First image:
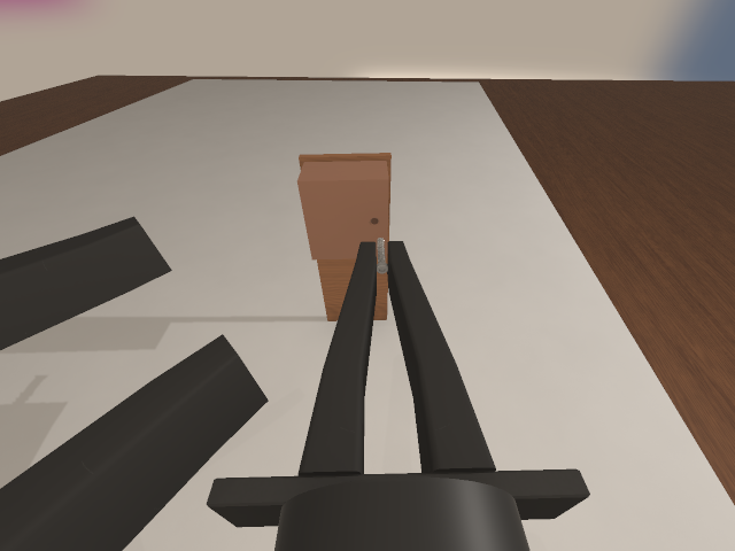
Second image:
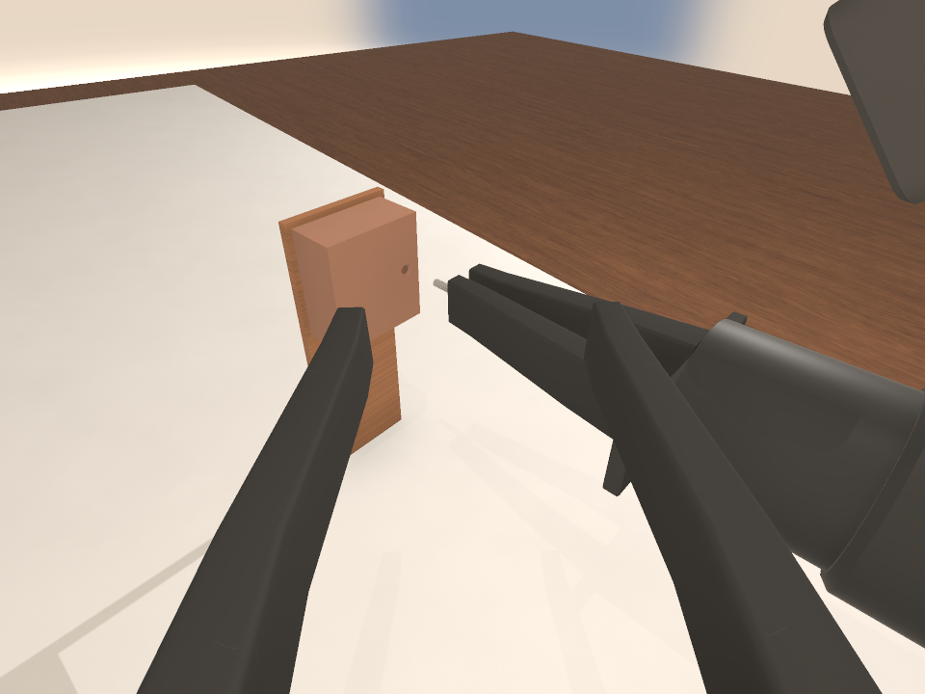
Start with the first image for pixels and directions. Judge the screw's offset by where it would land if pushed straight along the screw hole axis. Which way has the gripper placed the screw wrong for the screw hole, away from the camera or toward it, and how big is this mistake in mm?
Away from the camera, 1.1 mm.
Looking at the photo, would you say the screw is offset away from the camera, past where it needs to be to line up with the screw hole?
Yes
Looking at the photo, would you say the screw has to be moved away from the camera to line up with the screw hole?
No
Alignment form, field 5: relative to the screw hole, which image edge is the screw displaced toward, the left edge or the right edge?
Right edge
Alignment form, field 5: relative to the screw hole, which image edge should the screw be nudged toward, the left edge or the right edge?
Left edge
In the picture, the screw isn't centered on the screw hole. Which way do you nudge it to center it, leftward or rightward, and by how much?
Leftward, 3.0 mm
